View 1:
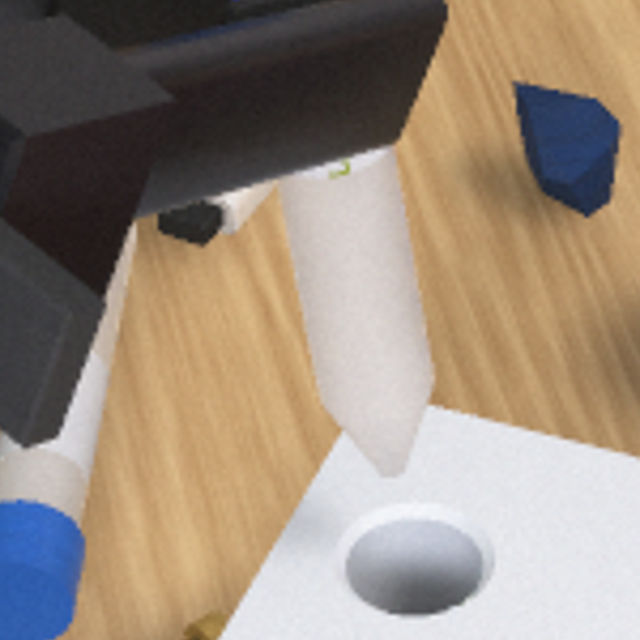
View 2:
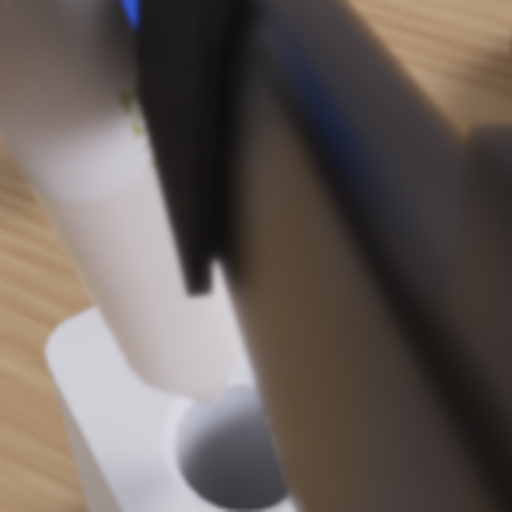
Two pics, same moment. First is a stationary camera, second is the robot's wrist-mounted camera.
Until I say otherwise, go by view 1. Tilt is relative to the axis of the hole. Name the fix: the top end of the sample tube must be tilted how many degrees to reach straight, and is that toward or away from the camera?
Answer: 7 degrees toward the camera
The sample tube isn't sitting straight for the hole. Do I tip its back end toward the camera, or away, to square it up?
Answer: Toward
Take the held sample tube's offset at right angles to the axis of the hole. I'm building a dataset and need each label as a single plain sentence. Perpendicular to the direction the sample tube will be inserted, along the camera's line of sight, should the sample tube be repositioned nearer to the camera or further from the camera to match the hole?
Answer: It should be repositioned nearer to the camera.
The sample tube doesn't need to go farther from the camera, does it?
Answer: No, it doesn't.
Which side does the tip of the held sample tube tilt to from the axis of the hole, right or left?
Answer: Right
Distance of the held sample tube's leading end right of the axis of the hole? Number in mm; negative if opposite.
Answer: -3
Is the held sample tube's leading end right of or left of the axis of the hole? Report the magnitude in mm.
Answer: Left, 3 mm
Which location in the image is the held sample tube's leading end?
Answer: (392, 469)
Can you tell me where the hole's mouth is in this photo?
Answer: (414, 558)
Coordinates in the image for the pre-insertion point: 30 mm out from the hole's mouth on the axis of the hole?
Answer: (413, 401)
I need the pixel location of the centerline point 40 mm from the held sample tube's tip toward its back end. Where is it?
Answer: (347, 230)
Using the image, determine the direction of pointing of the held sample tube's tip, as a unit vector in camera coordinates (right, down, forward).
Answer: [0.12, 0.83, 0.54]
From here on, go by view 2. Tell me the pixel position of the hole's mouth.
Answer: (241, 440)
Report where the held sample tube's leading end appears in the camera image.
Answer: (208, 390)
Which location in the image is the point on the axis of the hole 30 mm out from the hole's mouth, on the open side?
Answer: (233, 321)
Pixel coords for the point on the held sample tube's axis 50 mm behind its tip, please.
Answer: (102, 159)
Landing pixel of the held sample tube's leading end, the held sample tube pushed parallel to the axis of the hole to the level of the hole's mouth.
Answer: (214, 445)
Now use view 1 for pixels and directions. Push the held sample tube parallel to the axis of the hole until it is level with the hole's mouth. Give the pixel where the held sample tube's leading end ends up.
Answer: (393, 546)
